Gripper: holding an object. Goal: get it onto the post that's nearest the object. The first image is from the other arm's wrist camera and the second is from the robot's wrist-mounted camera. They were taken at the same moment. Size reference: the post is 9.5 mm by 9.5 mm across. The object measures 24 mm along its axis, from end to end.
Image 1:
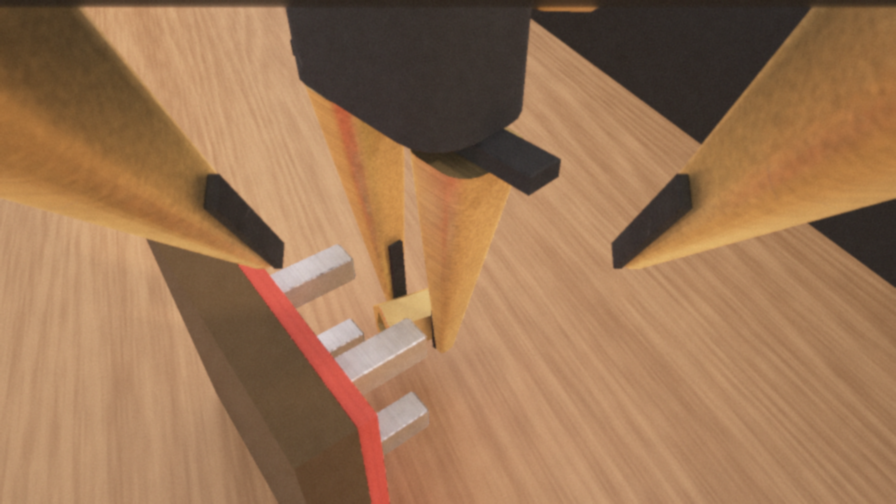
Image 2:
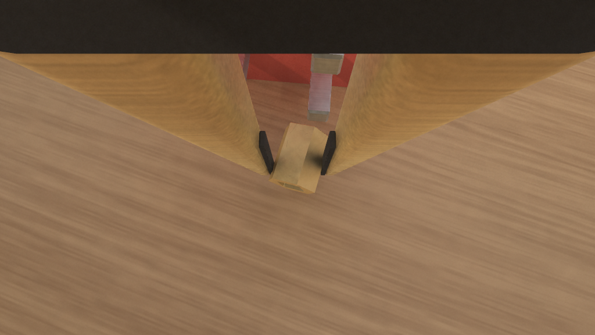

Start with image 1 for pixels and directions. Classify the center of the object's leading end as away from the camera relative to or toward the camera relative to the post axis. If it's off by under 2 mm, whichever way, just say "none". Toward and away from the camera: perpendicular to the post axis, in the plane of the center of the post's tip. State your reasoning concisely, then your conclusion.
Image 1: leading end at (382, 328), post at (359, 332)
Image 2: leading end at (307, 133), post at (317, 117)
Let g be the gap along the axis, d the offset away from image 1's camera, and s the offset downward in image 1
s ≈ 2.9 mm
In image 1 it looks 8.1 mm out along the axis: 0.96 g - 0.27 d = 8.1
In image 2 it looks 6.8 mm out along the axis: 0.91 g + 0.35 d + 0.24 s = 6.8
Solving: g = 7.7 mm, d = -2.6 mm
Answer: toward
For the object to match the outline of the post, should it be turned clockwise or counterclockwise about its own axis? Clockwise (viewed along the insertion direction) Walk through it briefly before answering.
Across its leading end, its midline runs from (373, 307) to (392, 351)
Matched to the post, that would run from (373, 311) to (392, 347)
So it's rolled about 15° counterclockwise
Answer: clockwise
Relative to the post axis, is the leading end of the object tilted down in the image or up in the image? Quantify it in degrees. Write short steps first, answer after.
Leading end at (382, 328)
10 mm back along its center line: (407, 320)
If it were straight, that would be at (404, 316)
The difference has a component of 4.7 px down in the image
At about 2.66 px/mm, that's 4.7 / 2.66 = 1.8 mm
Its back end leans asin(1.8 / 10) = 10° that way, so its leading end points up in the image
Answer: 10 deg up
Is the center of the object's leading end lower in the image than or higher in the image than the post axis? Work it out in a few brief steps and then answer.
Leading end at (382, 328), post at (359, 332)
Gap along the axis ≈ 7.7 mm
Pushed straight on, it lands at (364, 338)
Its miss has a component of 7.8 px down in the image
Scale that way ≈ 2.74 px/mm
Offset = 7.8 / 2.74 = 2.8 mm
Answer: lower
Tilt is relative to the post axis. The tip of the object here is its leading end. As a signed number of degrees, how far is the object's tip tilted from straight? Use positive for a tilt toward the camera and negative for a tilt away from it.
-6°
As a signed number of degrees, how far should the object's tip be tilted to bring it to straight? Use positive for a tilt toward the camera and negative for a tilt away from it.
+6°
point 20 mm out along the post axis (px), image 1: (404, 308)
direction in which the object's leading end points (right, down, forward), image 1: [-0.90, 0.27, -0.35]
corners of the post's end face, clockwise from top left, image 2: (309, 112), (327, 114), (326, 122), (308, 120)
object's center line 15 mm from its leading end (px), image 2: (297, 165)
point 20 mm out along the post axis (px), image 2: (314, 161)
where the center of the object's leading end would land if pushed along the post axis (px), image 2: (309, 116)
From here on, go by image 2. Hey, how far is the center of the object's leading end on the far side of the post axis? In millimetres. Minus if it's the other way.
-0.4
